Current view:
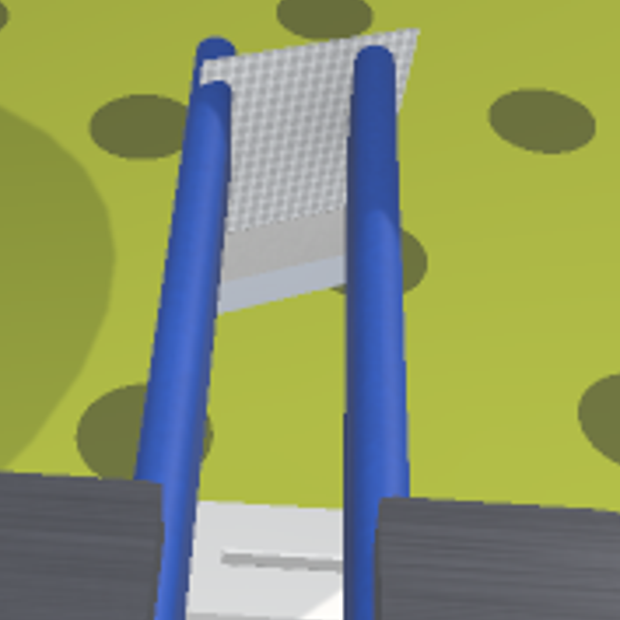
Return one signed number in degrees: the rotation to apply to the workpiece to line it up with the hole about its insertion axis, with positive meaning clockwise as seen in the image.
30

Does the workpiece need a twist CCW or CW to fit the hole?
It needs a 30° twist CW.

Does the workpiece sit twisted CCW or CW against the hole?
It sits twisted 30° CCW.

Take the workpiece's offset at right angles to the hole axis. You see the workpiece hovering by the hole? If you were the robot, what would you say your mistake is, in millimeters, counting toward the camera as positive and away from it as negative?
-8 mm

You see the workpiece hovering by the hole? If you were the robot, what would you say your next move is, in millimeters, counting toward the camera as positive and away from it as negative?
+8 mm

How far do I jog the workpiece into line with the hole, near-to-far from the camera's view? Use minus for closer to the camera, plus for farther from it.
-8 mm

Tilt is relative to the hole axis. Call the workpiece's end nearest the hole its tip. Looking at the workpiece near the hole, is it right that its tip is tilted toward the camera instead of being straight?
Yes

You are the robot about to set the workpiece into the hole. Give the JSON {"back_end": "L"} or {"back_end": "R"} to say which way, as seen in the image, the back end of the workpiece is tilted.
{"back_end": "R"}

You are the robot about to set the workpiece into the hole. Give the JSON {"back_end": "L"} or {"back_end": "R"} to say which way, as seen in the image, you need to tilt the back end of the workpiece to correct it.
{"back_end": "L"}

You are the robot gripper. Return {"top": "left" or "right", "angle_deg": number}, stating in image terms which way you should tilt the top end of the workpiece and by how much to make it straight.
{"top": "left", "angle_deg": 6}

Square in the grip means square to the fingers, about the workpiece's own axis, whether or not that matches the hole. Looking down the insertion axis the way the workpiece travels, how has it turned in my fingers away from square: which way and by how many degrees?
Counterclockwise, 30 degrees

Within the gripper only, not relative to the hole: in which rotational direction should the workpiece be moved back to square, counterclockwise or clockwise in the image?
Clockwise

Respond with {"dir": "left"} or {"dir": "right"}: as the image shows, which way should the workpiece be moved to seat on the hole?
{"dir": "right"}

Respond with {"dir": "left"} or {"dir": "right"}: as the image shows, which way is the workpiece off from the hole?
{"dir": "left"}
